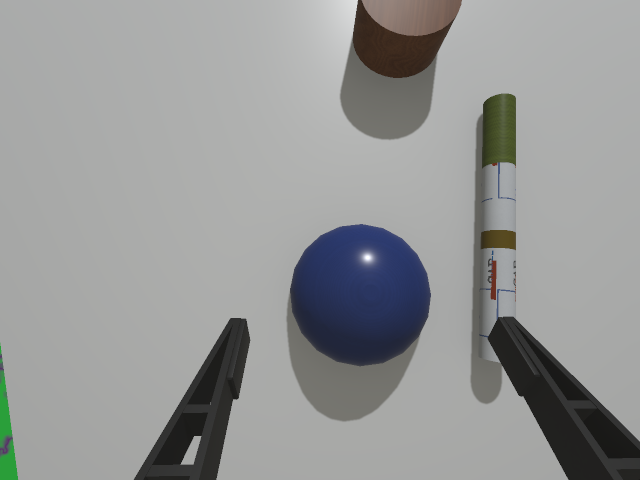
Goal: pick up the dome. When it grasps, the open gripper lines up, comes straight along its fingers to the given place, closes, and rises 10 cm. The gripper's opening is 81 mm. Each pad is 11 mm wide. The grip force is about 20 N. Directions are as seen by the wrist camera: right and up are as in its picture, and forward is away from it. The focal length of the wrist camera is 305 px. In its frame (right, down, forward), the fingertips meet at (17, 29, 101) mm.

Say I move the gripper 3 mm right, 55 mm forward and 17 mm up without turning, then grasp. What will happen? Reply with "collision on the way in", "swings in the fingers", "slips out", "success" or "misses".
success
